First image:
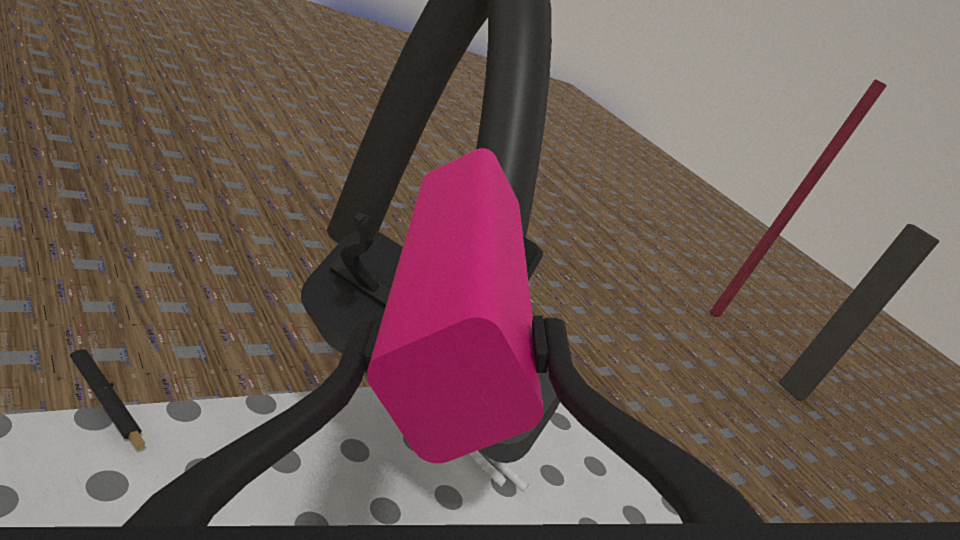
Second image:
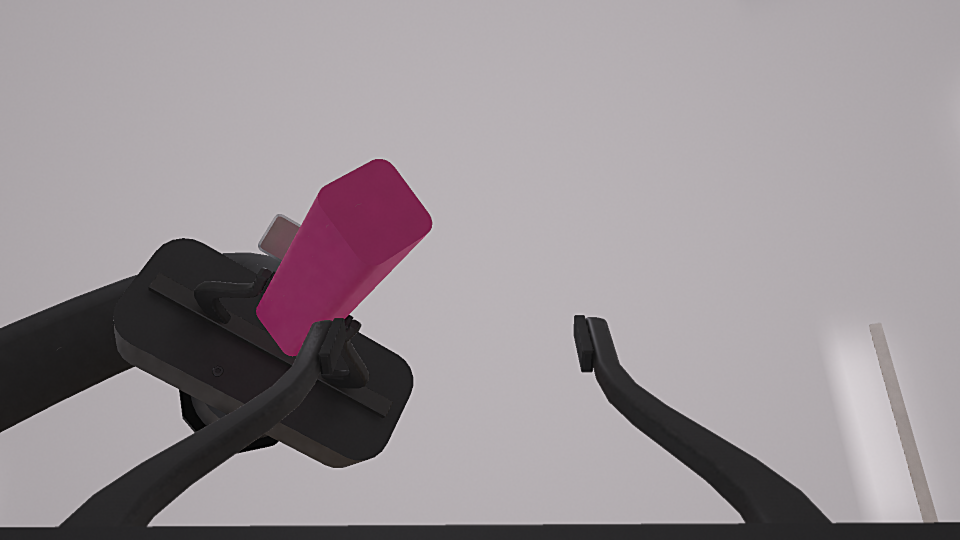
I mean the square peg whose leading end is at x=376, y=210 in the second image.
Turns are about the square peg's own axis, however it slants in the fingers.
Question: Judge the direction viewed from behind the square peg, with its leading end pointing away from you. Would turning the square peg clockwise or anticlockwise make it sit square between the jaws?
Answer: Clockwise
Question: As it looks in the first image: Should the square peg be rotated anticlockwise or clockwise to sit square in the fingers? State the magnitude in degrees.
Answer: Clockwise, 25.1°
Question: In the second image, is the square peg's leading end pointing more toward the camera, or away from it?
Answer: Toward
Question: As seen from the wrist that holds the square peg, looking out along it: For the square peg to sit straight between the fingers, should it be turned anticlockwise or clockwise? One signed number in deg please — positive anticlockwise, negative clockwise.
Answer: -25.1
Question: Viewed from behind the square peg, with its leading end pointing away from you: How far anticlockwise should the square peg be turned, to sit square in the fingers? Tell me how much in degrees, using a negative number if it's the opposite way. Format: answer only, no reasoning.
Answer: -25.1
